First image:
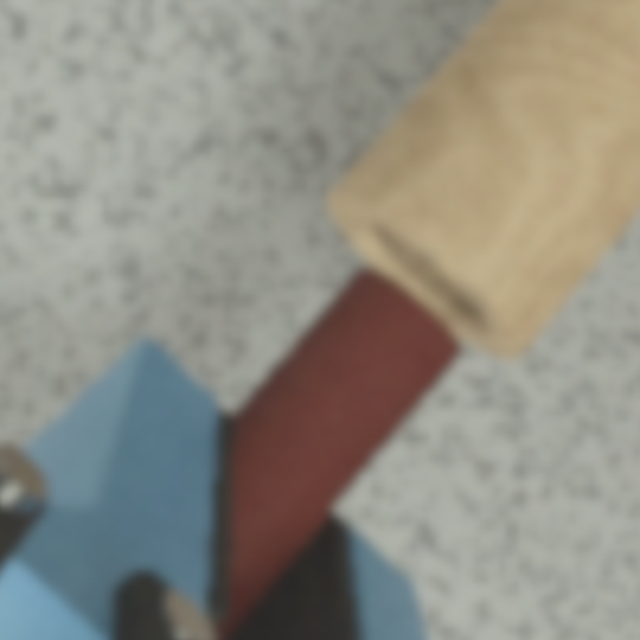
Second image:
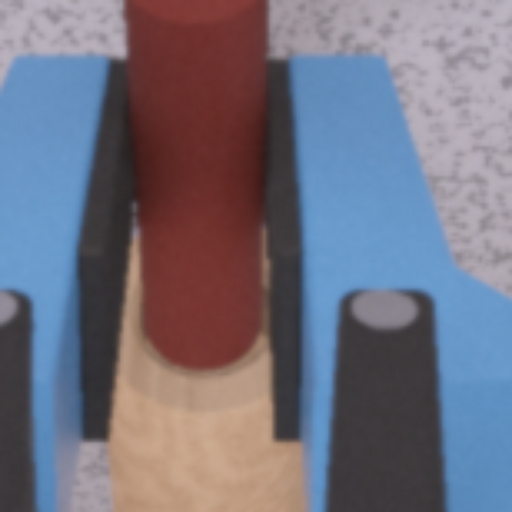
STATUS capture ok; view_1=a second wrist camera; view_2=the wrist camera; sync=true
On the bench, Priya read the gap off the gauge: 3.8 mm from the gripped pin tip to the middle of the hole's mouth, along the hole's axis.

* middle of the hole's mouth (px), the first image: (421, 277)
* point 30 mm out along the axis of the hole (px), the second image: (202, 139)
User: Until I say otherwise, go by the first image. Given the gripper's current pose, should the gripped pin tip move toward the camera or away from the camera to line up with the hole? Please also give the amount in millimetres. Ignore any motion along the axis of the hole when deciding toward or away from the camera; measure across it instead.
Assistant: away, 3.2 mm
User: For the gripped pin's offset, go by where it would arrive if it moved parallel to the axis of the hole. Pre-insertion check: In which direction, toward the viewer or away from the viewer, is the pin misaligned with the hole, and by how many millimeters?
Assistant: Toward the viewer, 3.2 mm
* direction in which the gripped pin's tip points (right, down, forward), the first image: [0.66, -0.72, 0.22]
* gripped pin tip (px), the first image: (411, 309)
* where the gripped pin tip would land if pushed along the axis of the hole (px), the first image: (435, 280)
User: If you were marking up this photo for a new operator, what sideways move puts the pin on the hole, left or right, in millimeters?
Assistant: Left, 1.3 mm
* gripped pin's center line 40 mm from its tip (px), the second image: (197, 75)
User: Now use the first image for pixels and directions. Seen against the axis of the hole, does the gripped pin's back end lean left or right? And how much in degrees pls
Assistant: 0°
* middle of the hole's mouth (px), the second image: (205, 307)
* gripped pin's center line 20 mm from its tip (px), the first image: (279, 464)
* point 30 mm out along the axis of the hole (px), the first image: (226, 506)
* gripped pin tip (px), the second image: (203, 315)
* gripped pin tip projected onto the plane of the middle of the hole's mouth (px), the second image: (203, 335)
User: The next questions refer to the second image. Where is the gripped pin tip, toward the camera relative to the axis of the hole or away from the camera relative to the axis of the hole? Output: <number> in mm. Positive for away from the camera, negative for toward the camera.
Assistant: -3.4
